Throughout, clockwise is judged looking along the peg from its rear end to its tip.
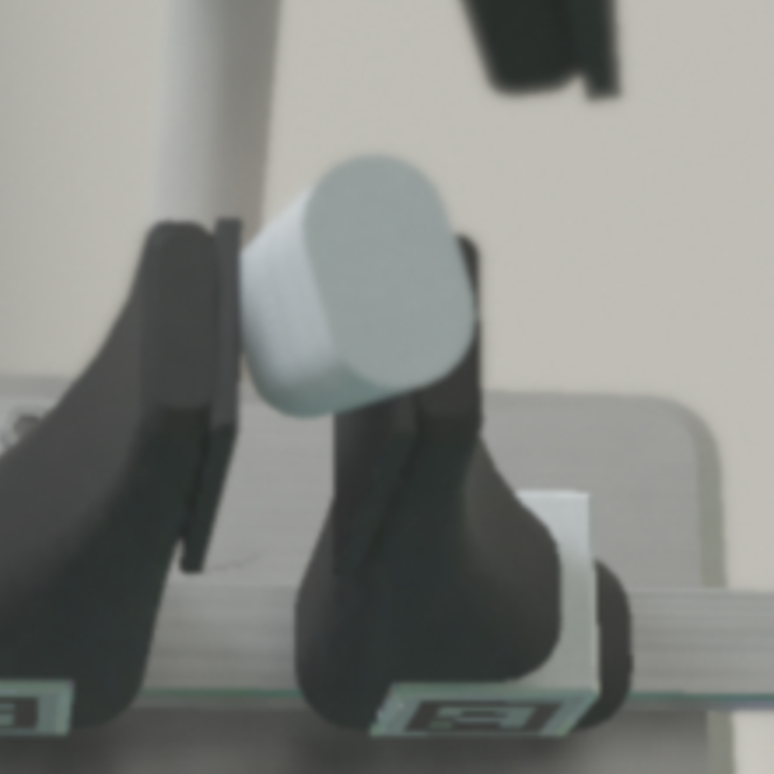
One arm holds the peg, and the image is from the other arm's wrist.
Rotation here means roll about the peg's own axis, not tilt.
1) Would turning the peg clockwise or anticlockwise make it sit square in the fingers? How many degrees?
Anticlockwise, 18°
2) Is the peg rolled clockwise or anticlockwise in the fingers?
Clockwise
